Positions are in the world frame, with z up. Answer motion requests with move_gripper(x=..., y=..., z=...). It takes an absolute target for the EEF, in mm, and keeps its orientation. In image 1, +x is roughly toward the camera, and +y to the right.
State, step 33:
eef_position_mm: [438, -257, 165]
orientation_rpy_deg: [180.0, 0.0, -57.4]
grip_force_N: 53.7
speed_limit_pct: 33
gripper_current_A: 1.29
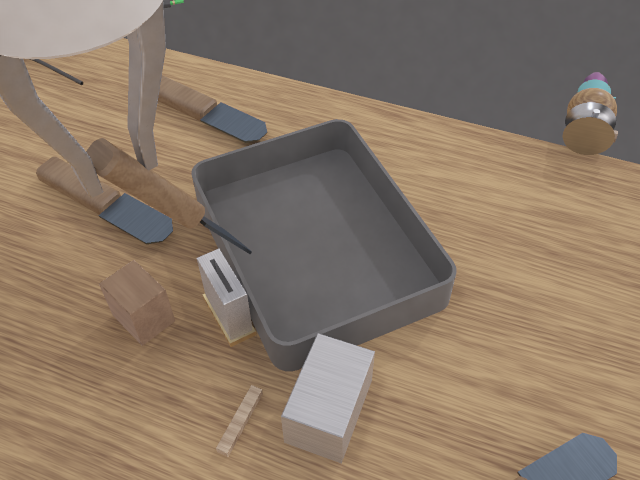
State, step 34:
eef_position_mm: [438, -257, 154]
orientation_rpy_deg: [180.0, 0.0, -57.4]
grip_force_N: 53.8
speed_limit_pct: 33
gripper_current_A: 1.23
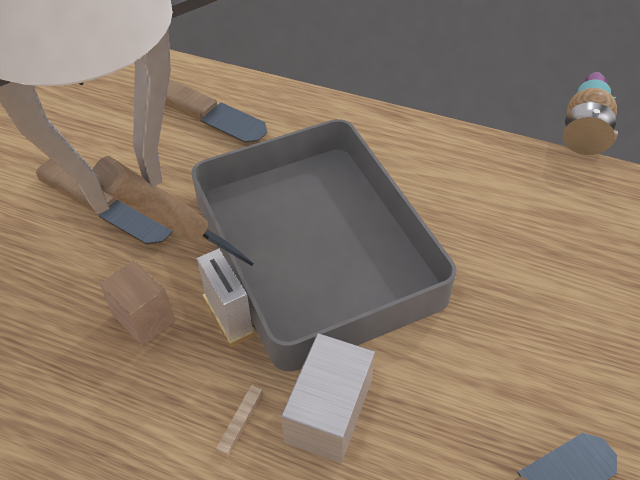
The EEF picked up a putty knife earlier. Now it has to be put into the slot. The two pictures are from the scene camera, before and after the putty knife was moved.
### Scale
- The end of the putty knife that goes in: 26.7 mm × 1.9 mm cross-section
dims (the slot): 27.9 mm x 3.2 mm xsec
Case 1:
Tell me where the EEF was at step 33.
[438, -257, 165]

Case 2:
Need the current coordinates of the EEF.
[438, -257, 154]
